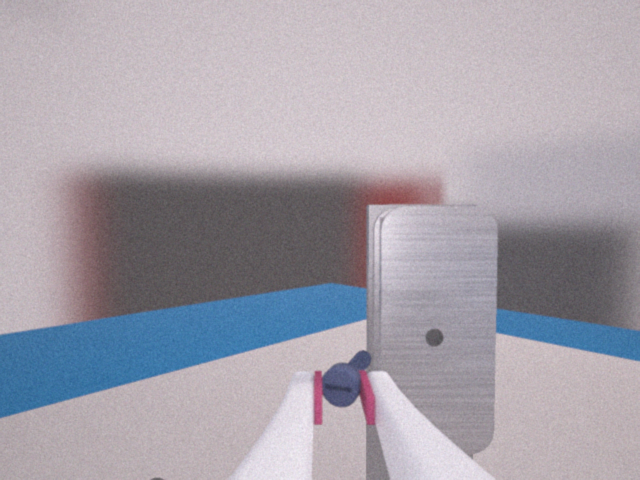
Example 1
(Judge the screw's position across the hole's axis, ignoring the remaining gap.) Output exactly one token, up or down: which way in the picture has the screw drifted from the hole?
down
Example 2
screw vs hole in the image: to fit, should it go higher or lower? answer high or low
high
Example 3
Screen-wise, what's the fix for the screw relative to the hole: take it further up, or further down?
Take it further up on the screen.
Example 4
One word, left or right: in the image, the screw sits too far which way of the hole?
left
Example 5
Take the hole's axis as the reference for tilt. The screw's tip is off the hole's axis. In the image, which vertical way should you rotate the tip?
Up
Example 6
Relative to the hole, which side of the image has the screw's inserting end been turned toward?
Right
